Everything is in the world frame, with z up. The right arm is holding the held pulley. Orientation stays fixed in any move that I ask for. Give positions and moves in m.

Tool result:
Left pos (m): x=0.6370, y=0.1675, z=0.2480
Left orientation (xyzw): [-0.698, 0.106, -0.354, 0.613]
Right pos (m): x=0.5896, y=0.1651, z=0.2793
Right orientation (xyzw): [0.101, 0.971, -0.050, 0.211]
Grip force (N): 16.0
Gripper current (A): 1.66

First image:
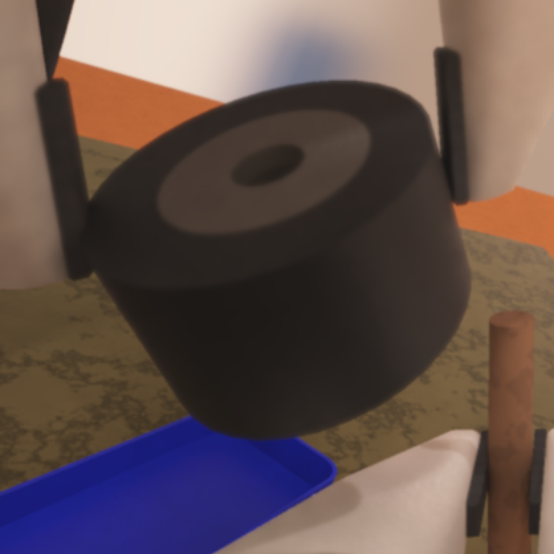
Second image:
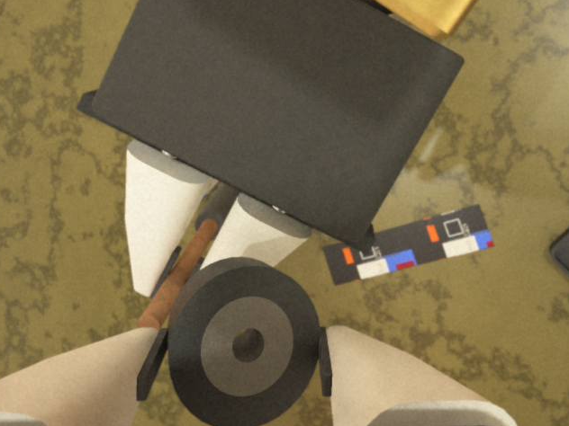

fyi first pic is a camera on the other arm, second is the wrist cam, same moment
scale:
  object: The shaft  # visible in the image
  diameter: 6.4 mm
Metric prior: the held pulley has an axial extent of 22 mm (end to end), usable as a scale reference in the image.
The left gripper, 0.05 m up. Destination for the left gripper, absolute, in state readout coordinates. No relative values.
x=0.6370, y=0.1675, z=0.2980
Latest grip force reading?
16.0 N
